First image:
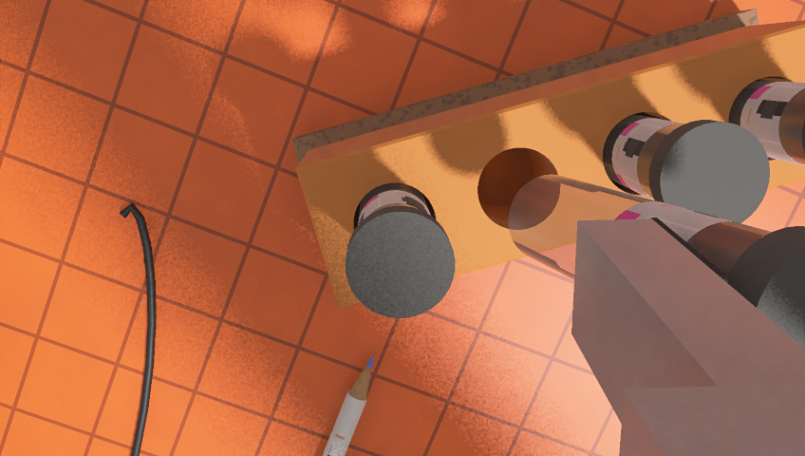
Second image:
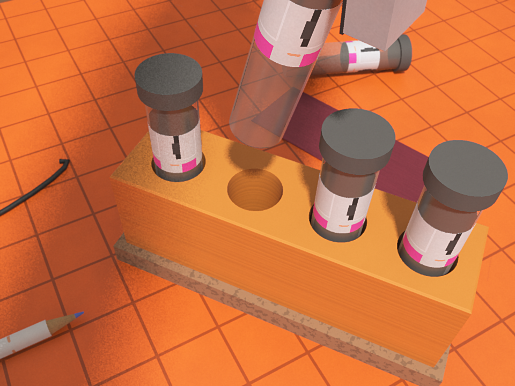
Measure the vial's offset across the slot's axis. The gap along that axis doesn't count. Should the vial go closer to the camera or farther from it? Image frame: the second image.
Farther
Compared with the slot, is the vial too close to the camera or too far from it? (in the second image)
Too close
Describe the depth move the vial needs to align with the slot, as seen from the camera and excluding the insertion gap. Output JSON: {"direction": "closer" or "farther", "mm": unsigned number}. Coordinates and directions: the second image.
{"direction": "farther", "mm": 0.9}
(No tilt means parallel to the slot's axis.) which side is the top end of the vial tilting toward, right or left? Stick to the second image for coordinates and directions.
right
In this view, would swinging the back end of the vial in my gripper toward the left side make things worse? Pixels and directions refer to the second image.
No
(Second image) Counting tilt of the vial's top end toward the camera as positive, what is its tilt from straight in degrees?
8.2°
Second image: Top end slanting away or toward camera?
toward
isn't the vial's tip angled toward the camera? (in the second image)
no
